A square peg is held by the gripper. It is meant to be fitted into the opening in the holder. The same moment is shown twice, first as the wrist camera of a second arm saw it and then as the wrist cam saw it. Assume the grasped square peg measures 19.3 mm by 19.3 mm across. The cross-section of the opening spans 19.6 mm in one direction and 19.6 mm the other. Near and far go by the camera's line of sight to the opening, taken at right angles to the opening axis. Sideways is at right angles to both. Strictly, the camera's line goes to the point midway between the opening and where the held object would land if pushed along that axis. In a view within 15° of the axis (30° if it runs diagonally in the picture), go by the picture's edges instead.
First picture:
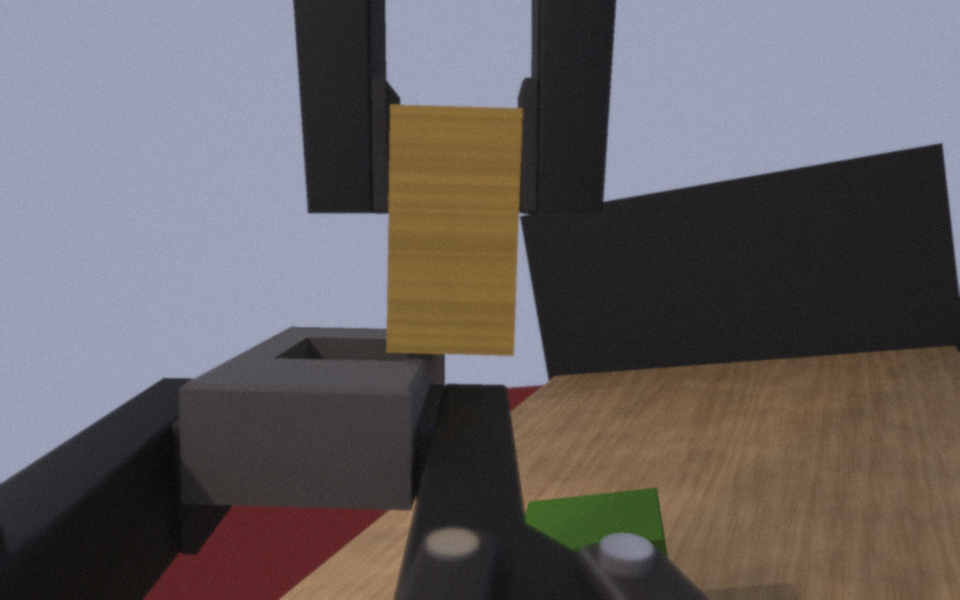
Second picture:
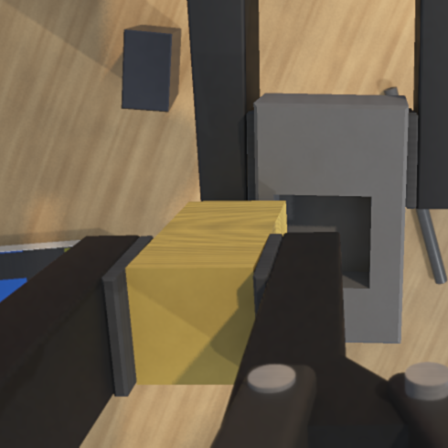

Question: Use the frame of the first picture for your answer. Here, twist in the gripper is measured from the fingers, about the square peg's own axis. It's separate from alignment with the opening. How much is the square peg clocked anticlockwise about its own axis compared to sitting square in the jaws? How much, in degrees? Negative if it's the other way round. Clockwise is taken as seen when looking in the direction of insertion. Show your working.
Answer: Across its tip, its midline runs from (393, 341) to (511, 345)
Square in the fingers, that would run from (393, 341) to (511, 345)
So it's rolled about 0°
Answer: 0
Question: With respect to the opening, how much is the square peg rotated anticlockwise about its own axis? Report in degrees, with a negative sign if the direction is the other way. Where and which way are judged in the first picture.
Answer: +2
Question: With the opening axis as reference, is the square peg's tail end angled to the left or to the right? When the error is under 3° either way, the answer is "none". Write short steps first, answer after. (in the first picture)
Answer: Tip at (452, 343)
30 mm back along its center line: (457, 156)
If it were straight, that would be at (454, 156)
The difference has a component of 2.8 px to the right
At about 6.29 px/mm, that's 2.8 / 6.29 = 0.4 mm
Its tail end leans asin(0.4 / 30) = 1° that way, so its tip points to the left
Answer: none
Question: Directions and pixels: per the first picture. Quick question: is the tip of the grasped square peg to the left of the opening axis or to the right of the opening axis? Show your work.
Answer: Tip at (452, 343), opening at (350, 348)
Gap along the axis ≈ 1.0 mm
Pushed straight in, it lands at (452, 349)
Its miss has a component of 101.6 px to the right
Scale that way ≈ 6.17 px/mm
Offset = 101.6 / 6.17 = 16.5 mm
Answer: Right
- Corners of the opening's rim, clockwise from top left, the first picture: (273, 358), (306, 337), (418, 339), (402, 361)
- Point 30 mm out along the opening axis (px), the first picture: (350, 161)
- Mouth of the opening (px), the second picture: (322, 242)
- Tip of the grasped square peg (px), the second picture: (240, 247)
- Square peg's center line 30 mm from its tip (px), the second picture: (204, 309)
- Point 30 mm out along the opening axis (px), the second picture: (309, 302)
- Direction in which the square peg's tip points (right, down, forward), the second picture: [0.03, -0.23, 0.97]
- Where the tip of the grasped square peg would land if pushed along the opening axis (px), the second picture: (241, 245)
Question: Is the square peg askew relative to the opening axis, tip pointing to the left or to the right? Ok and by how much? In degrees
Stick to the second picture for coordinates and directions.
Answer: Right, 1°
